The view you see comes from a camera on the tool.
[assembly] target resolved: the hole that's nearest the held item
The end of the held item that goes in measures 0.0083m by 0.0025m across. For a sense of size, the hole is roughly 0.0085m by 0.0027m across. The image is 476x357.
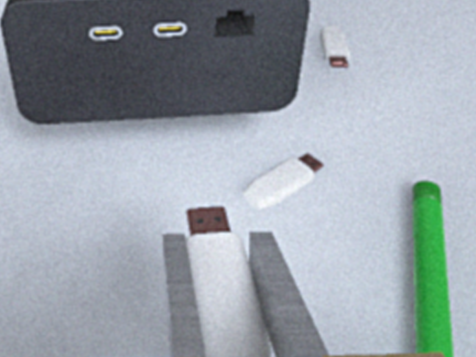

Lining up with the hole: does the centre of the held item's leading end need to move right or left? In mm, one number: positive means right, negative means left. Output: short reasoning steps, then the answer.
Tip at (205, 209), hole at (170, 29)
Gap along the axis ≈ 70.6 mm
Pushed straight in, it lands at (172, 32)
Its miss has a component of 1.8 px right
Scale that way ≈ 3.15 px/mm
Offset = 1.8 / 3.15 = 0.6 mm
Answer: -0.6
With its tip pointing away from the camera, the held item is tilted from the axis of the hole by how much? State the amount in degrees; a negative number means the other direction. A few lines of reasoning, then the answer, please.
If it were straight, the held item would be seen about 51° from end-on
It's seen about 56° from end-on
Its tail end leans 56 - 51 = 5° farther from the camera, so its tip points closer to the camera
Answer: -5
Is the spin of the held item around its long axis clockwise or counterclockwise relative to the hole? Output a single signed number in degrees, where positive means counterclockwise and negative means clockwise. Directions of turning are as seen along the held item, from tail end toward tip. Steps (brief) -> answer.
Across its tip, its midline runs from (185, 211) to (225, 208)
Matched to the hole, that would run from (185, 211) to (225, 207)
So it's rolled about 1° clockwise
Answer: -1
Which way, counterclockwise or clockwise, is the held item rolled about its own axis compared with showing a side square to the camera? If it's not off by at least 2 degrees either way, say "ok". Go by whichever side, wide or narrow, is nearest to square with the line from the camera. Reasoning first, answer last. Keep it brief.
Across its tip, its midline runs from (185, 211) to (225, 208)
Square to the camera, that would run from (186, 213) to (225, 205)
So it's rolled about 11° clockwise
Answer: Clockwise
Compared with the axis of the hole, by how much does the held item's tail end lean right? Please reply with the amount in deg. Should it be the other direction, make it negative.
2
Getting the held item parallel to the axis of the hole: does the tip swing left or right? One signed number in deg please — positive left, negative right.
-2
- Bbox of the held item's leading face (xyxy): [185, 204, 225, 214]
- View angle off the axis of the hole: 32 degrees
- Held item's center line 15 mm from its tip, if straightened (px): (217, 275)
